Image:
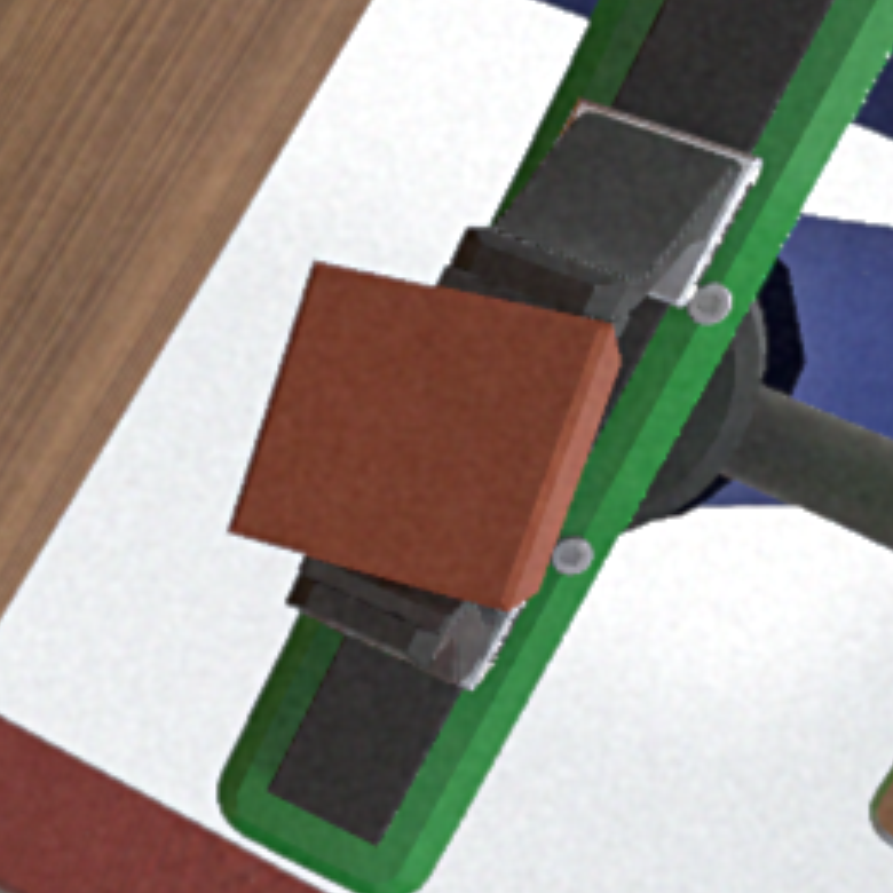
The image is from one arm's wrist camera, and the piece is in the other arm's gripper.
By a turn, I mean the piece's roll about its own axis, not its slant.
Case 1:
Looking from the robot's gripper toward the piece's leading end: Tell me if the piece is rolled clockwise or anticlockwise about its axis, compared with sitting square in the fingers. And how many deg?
Clockwise, 9°

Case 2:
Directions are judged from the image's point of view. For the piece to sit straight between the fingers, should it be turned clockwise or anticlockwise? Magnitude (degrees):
Clockwise, 9°

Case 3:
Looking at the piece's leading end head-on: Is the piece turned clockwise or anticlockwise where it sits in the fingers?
Anticlockwise
